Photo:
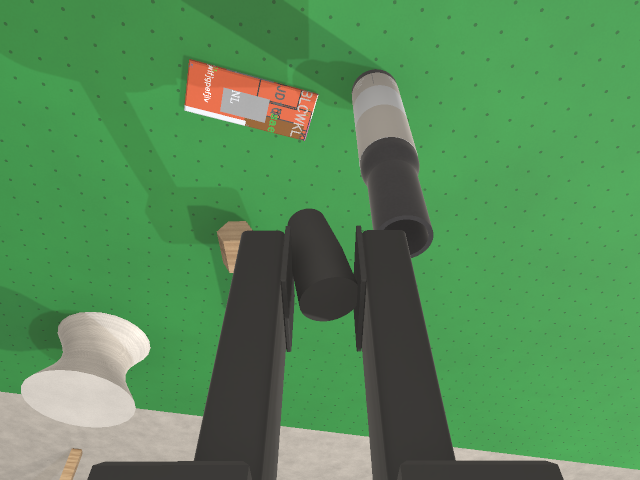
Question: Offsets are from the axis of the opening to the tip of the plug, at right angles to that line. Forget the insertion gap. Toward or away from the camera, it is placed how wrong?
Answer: Too much toward the camera
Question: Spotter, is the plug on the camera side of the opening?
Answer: Yes
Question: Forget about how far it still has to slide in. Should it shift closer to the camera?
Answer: No
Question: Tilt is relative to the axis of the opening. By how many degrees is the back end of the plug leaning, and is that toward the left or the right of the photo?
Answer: 12°, toward the right.
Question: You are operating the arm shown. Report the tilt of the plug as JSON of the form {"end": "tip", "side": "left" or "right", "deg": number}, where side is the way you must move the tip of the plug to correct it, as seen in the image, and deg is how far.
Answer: {"end": "tip", "side": "right", "deg": 12}
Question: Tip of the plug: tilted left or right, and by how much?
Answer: Left by 12°
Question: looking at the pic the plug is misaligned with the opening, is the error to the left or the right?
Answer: to the left
